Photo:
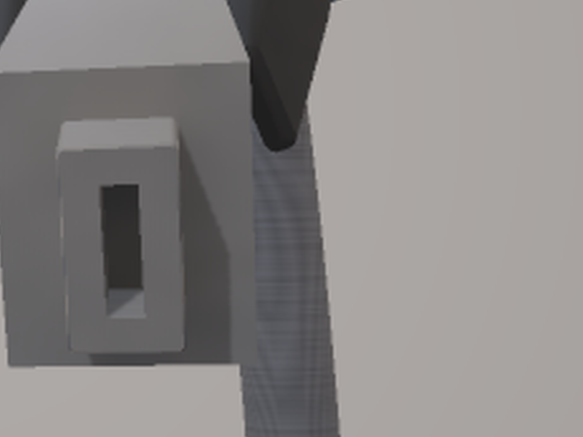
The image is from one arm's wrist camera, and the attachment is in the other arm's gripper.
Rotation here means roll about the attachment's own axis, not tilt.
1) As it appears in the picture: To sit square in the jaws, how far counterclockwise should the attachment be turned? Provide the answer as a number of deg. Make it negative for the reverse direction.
20
